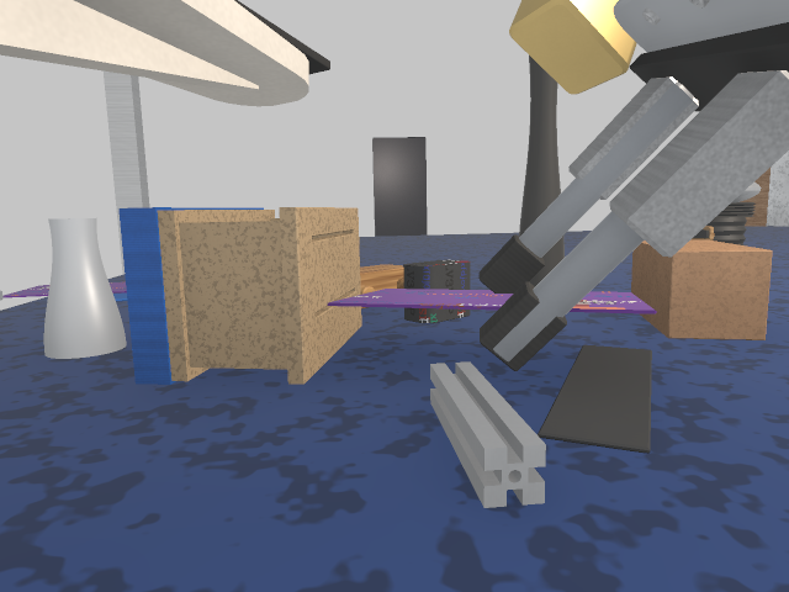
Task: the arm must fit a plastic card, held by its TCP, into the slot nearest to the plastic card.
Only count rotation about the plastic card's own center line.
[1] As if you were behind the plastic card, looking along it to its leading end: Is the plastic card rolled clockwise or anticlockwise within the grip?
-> Clockwise
